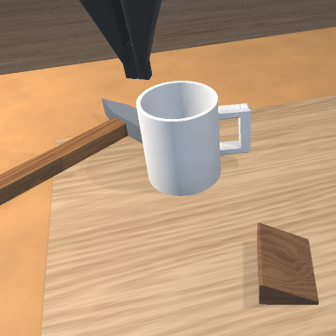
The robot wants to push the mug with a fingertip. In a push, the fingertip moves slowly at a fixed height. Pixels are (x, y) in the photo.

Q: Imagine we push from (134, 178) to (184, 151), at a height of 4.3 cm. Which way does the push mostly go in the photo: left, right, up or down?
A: right

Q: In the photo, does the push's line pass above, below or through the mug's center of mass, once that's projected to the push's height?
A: Below it

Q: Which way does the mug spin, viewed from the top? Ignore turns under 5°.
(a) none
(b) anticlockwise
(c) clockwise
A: b
